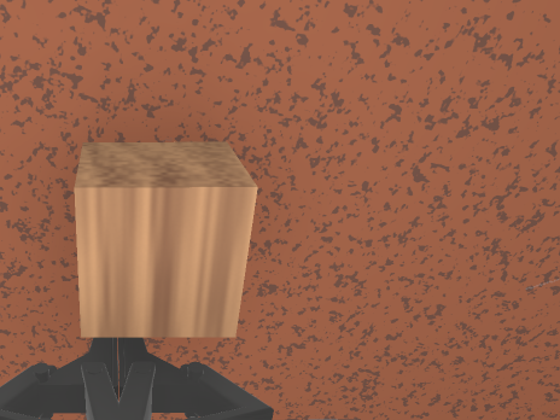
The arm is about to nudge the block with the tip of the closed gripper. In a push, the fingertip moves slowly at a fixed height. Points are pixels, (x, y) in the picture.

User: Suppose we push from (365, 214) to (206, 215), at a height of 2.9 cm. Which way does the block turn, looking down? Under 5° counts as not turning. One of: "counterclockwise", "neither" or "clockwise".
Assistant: counterclockwise
